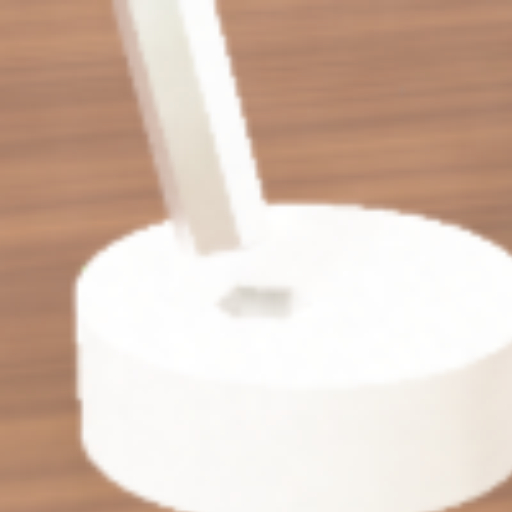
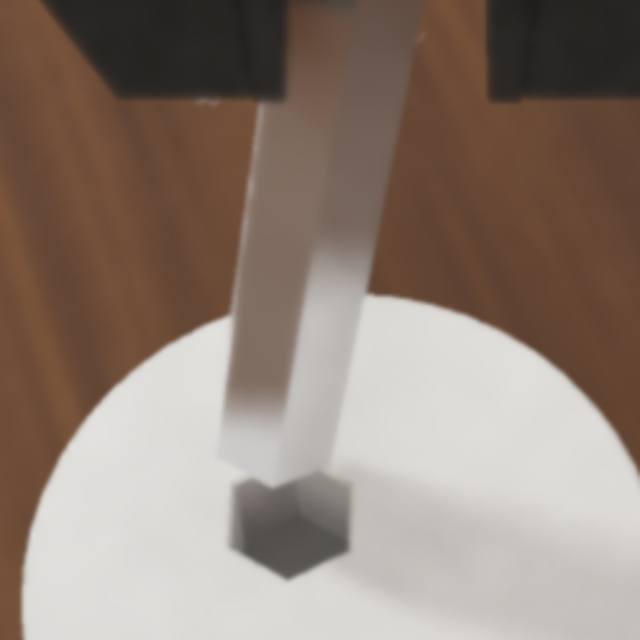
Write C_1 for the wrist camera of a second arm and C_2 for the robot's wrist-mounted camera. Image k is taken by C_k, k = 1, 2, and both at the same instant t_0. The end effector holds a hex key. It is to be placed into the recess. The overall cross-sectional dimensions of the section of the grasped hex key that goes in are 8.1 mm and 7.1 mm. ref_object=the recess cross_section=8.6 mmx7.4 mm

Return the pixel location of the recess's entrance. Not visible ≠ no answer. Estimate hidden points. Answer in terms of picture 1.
(261, 302)
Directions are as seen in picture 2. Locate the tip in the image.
(273, 440)
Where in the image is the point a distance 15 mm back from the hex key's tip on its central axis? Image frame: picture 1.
(180, 70)
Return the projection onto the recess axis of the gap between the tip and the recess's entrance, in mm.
5.0 mm
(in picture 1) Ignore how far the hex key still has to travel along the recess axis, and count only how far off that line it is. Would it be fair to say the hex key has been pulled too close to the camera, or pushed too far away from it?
pulled
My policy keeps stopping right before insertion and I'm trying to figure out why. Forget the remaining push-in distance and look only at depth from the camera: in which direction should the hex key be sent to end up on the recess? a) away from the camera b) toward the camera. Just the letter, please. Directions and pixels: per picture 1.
a
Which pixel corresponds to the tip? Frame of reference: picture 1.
(226, 248)
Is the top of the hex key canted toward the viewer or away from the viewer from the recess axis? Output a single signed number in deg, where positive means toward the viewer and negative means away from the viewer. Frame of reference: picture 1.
-10
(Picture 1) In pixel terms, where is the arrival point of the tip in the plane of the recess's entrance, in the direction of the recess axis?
(227, 305)
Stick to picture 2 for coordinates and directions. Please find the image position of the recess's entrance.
(291, 516)
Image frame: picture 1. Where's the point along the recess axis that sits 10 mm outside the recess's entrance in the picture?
(260, 188)
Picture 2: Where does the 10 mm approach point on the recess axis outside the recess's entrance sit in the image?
(284, 448)
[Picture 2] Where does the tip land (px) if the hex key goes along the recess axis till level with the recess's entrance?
(276, 474)
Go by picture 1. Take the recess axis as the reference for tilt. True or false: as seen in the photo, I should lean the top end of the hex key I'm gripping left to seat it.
False
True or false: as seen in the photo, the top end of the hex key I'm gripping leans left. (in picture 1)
True
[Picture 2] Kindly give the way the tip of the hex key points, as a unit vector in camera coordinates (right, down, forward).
[-0.15, 0.73, 0.67]
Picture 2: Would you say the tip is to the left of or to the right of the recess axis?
Left
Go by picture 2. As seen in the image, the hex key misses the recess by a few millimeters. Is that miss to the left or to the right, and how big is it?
To the left, 0.6 mm
